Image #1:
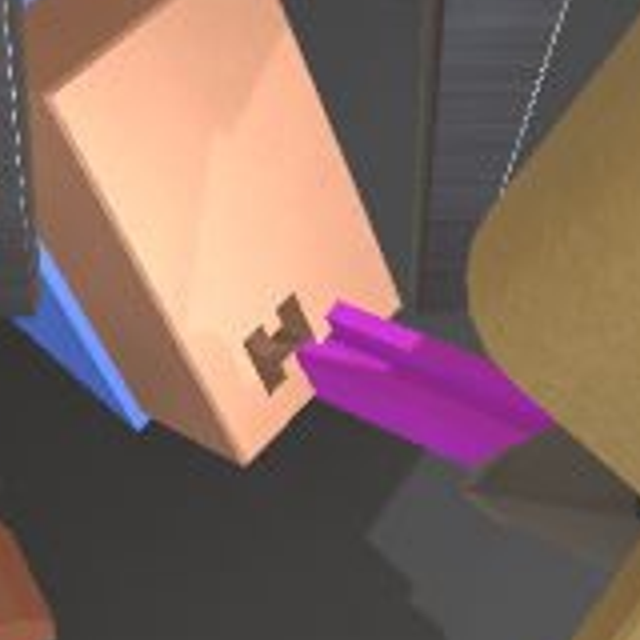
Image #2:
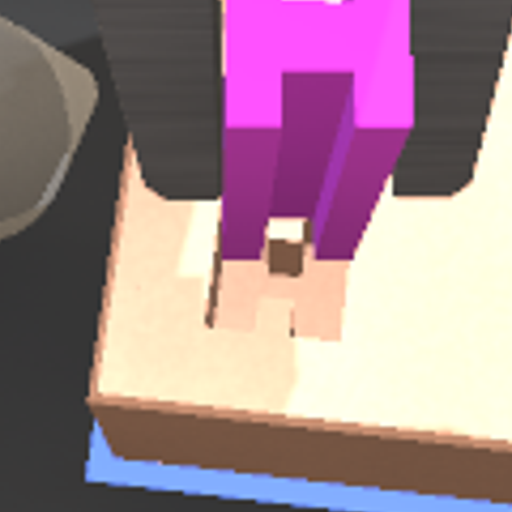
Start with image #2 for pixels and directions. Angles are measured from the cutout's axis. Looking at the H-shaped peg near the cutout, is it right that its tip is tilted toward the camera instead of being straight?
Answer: No
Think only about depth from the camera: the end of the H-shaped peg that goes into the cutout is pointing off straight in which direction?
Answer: Away from the camera
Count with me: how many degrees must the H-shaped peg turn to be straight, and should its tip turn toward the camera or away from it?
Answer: 7.3 degrees, toward the camera.
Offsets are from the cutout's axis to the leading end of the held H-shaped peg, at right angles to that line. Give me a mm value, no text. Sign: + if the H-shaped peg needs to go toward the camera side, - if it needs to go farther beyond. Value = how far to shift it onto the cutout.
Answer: 2.7
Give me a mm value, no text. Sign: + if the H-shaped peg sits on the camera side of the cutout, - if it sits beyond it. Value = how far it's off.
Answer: -2.7
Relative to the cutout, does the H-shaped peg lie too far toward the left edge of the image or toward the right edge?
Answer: It lies too far toward the right edge.
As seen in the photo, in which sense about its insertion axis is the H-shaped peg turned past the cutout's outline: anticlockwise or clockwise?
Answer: anticlockwise
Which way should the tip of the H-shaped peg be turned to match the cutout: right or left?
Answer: Right
